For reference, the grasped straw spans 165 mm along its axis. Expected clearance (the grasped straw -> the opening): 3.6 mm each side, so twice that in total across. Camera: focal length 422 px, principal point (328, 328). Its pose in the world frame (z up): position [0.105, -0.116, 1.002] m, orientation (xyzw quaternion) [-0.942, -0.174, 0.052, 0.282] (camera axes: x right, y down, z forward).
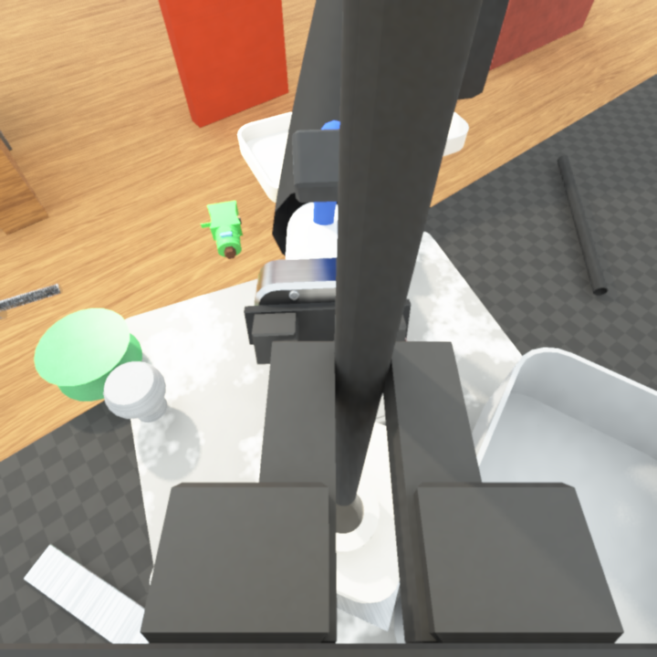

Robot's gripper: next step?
Shift the grasped straw 4.7 mm toward the bottom of the picture. Then guide it straight in.
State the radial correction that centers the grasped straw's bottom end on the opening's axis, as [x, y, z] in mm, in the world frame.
[1.4, -4.5, 0.0]
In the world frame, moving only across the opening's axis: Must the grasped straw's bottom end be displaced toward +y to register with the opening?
No
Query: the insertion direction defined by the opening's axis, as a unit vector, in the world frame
[0.00, 0.00, -1.00]
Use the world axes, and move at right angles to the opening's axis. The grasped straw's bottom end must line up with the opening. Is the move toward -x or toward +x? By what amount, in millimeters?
+x, 1.4 mm
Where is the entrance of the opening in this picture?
(342, 509)
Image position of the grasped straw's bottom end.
(343, 492)
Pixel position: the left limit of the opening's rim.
(320, 509)
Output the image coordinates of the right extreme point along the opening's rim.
(364, 509)
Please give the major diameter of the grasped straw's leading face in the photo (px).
27 px
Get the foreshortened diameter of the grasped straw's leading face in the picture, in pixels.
26 px
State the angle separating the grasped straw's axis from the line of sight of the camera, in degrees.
12°
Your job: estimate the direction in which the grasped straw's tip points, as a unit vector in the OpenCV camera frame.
[0.00, 0.55, 0.84]
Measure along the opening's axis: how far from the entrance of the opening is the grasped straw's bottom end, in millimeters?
Hard to tell from nearly end-on: roughly 3 to 22 mm. A look from the side would settle it.
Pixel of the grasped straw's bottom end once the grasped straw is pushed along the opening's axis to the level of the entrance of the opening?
(343, 497)
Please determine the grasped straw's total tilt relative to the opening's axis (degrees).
0°
